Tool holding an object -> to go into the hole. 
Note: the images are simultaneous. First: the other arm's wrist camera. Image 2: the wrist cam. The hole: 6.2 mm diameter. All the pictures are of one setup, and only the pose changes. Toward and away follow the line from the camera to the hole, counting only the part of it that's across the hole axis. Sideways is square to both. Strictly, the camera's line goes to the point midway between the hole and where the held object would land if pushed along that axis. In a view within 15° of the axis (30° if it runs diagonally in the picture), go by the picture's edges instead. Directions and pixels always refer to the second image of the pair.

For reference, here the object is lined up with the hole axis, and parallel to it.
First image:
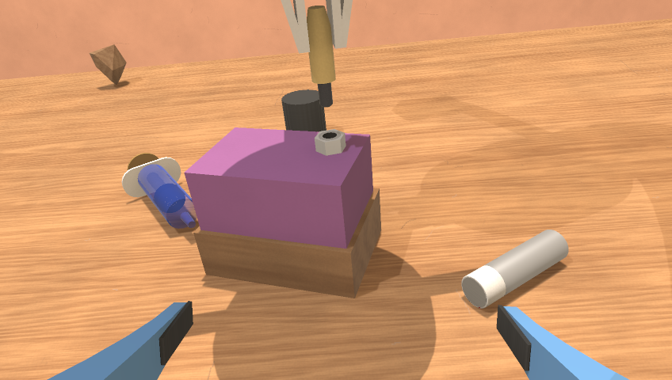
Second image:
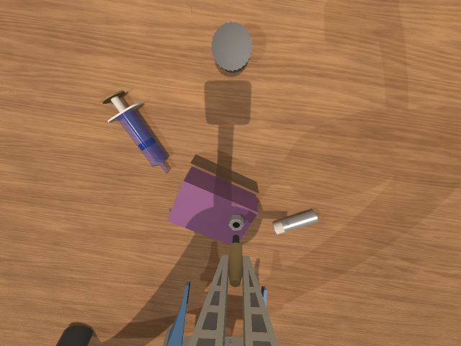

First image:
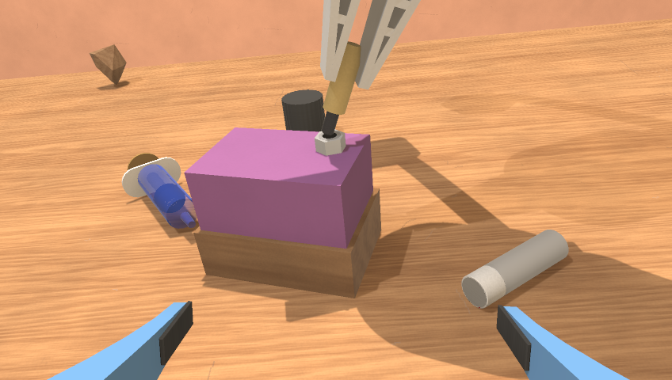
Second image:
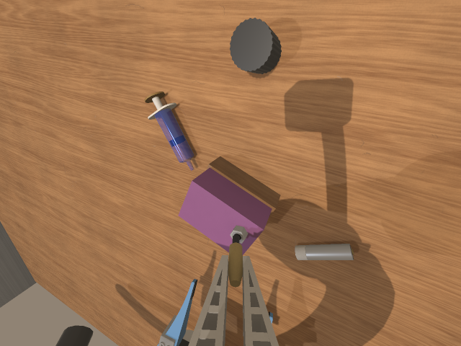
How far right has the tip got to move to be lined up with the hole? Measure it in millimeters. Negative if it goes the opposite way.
1.2
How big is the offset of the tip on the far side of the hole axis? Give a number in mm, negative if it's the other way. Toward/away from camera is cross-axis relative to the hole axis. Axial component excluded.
-0.3
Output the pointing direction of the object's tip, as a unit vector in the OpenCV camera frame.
[0.04, -0.43, 0.90]

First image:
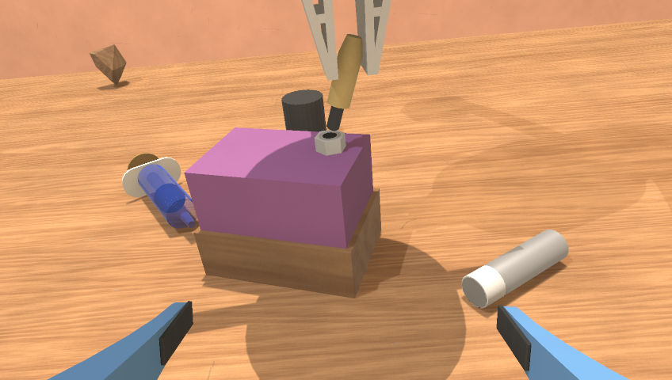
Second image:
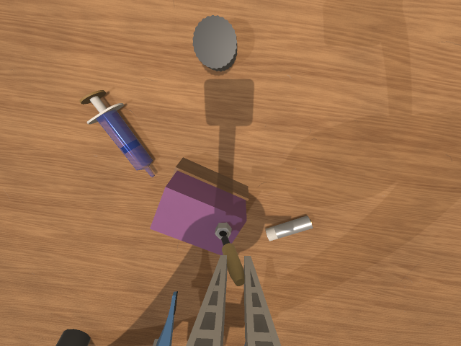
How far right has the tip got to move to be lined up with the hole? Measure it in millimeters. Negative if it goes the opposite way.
-1.4
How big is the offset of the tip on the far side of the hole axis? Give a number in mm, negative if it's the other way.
1.1
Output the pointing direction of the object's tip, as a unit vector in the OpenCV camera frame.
[-0.28, -0.39, 0.88]

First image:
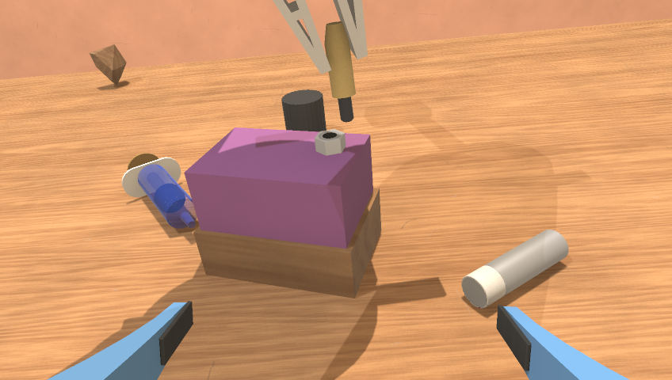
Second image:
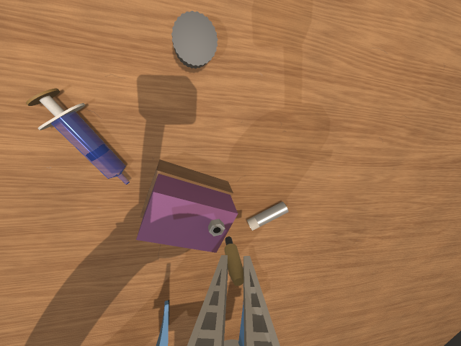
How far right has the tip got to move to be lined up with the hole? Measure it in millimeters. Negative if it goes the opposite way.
-7.0
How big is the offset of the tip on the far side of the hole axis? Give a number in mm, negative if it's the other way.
4.9
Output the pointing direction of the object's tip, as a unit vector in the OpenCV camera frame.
[-0.18, -0.35, 0.92]
